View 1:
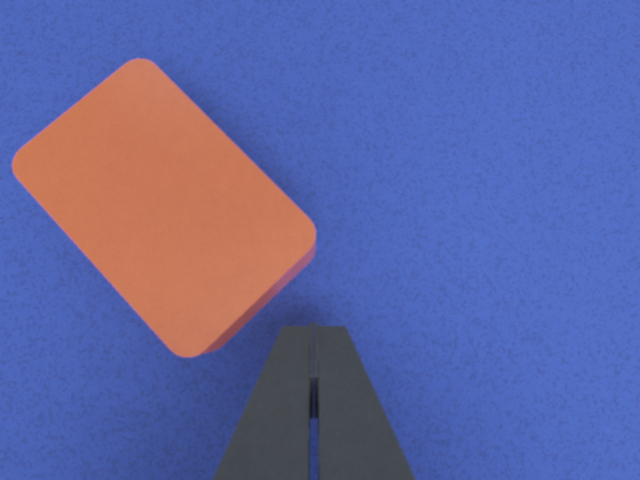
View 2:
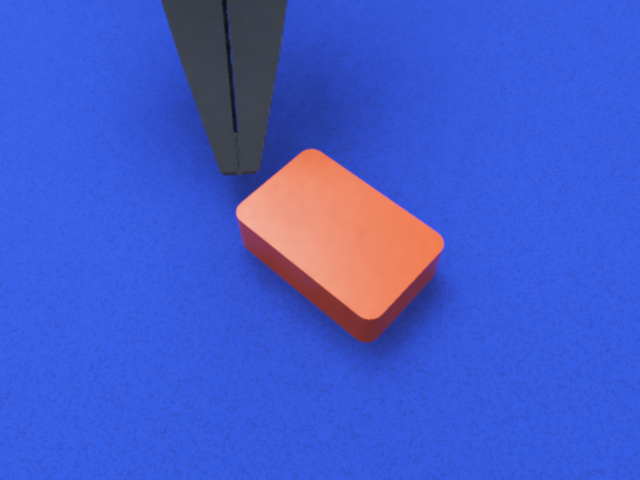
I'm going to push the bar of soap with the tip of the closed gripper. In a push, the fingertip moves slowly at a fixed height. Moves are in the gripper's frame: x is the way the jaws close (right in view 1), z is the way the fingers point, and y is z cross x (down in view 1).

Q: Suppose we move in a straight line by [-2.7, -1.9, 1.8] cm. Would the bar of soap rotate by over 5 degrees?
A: No.
